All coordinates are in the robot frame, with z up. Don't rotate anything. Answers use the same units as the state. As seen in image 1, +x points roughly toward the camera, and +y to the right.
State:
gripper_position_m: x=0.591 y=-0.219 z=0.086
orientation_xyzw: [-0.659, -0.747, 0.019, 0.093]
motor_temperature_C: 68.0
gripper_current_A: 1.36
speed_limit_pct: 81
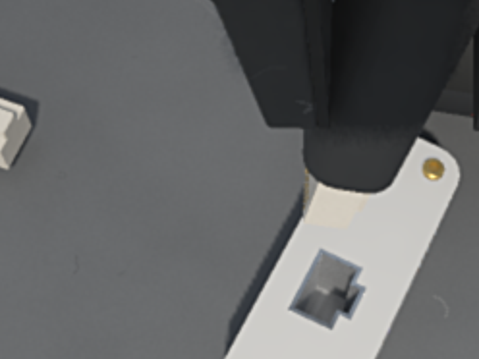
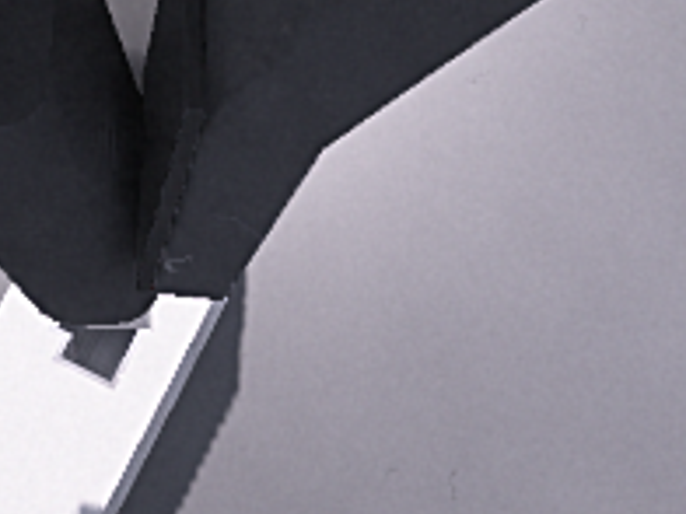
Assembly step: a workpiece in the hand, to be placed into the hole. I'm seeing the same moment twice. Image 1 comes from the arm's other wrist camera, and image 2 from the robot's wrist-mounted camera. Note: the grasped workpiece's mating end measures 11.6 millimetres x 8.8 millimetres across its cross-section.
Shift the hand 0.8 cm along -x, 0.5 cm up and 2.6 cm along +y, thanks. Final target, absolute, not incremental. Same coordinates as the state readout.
x=0.583 y=-0.193 z=0.091
